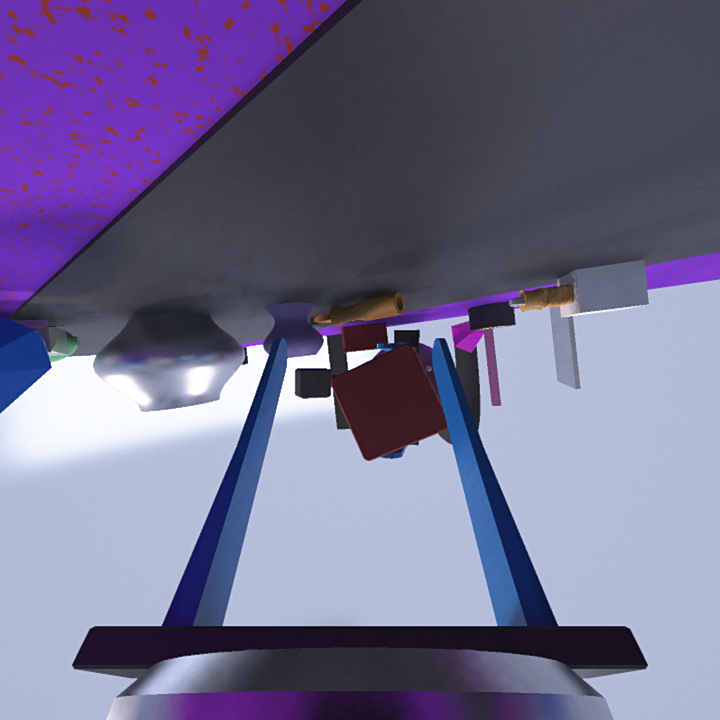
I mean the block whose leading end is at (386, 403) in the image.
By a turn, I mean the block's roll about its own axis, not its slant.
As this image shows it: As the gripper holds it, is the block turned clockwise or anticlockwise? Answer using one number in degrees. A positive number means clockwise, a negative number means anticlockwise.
-25.8

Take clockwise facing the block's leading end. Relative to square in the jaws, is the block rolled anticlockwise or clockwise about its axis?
anticlockwise

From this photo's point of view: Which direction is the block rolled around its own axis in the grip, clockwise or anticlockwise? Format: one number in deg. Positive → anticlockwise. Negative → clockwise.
+25.8

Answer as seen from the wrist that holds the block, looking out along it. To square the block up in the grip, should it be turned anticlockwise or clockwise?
anticlockwise
